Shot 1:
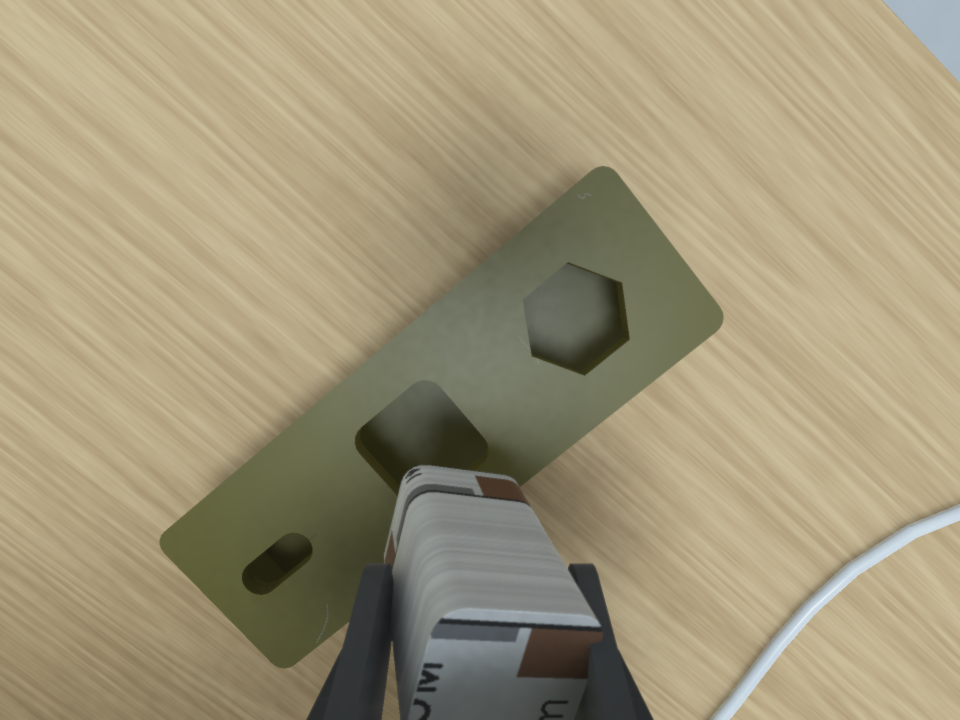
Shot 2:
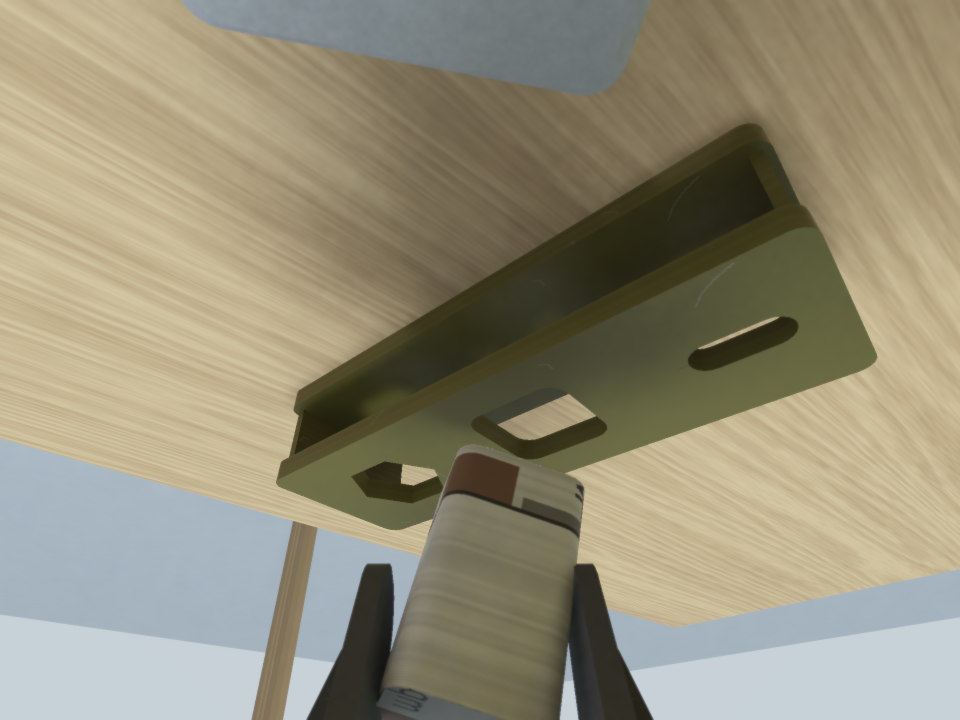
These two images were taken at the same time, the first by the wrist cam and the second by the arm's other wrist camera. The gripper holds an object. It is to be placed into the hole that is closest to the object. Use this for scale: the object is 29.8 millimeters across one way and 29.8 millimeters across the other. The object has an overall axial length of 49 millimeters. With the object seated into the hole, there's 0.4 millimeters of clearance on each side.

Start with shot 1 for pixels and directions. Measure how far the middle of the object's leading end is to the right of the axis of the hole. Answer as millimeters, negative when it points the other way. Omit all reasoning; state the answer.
12.2

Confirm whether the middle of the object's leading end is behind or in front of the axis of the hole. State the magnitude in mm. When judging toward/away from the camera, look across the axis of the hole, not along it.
behind, 9.7 mm

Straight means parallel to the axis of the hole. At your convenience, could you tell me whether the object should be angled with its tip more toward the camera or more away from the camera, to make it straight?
Away

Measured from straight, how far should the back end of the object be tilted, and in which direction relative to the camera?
5°, toward the camera

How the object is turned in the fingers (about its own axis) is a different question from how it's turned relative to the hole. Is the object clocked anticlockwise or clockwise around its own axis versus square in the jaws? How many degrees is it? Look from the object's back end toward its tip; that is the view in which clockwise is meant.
clockwise, 14°

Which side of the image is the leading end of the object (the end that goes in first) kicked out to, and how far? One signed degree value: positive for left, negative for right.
14°

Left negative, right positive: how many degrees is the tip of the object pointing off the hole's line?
-14°
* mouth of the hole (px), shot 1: x=421, y=446
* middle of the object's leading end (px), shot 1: x=452, y=524
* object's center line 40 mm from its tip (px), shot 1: x=491, y=647
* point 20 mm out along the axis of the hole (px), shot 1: x=413, y=469
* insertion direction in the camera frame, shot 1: [0.00, -0.15, 0.99]
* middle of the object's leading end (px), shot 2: x=508, y=493
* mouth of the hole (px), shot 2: x=539, y=427
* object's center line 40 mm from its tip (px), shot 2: x=468, y=674
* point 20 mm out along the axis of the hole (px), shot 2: x=544, y=493
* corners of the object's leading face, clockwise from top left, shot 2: x=463, y=438, x=592, y=482, x=547, y=541, x=437, y=503
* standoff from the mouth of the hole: 25.5 mm
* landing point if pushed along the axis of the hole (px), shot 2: x=505, y=403
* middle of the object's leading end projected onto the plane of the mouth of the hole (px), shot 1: x=456, y=486

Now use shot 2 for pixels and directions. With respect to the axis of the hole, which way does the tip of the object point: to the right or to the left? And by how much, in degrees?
right, 12°
